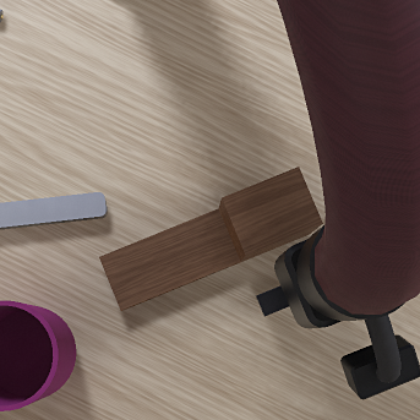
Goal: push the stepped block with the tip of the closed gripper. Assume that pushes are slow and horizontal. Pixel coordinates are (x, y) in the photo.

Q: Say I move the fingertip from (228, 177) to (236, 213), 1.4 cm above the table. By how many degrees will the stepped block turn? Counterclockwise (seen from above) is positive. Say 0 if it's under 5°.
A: 0
